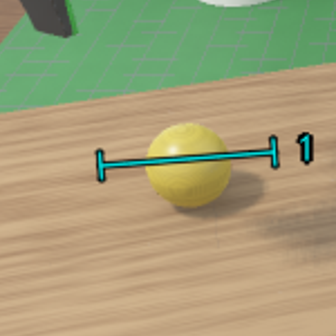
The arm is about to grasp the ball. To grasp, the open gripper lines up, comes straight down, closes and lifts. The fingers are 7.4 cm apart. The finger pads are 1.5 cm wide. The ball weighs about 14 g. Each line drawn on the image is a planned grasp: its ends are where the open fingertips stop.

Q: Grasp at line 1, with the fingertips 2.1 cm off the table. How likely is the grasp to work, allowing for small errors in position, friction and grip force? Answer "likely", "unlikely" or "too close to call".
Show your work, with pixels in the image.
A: Open fingertips: (100, 165) and (274, 152)
Way in: clear.
The fingers overlap it by 1.5 cm from their tips.
Width at the pads: 3.4 cm
Once gripped, the pads press on it about 10° from head-on.
Weight: about 14 g
Center of mass: (189, 165), 0.1 cm horizontally from the middle of where it's gripped
The pads can hold that.
Answer: likely
